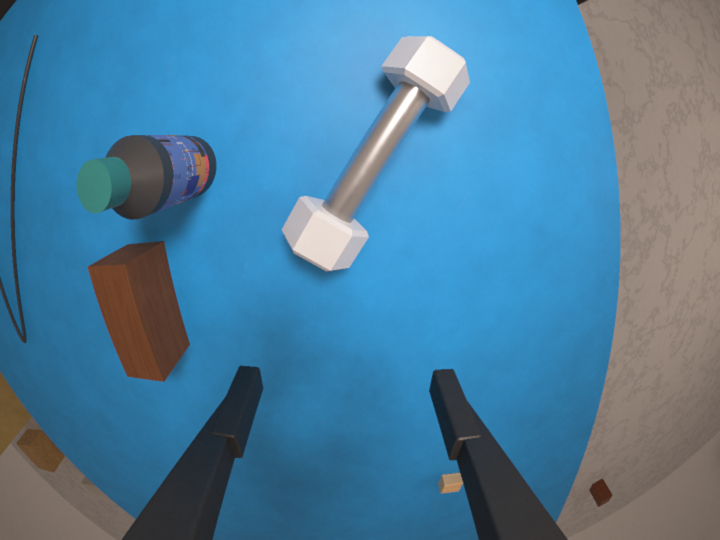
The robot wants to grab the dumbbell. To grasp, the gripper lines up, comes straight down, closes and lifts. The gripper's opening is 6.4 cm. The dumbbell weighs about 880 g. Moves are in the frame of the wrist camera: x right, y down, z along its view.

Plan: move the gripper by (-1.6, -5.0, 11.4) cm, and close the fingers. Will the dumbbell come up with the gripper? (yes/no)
no

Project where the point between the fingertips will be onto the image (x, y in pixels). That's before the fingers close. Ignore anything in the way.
(330, 257)
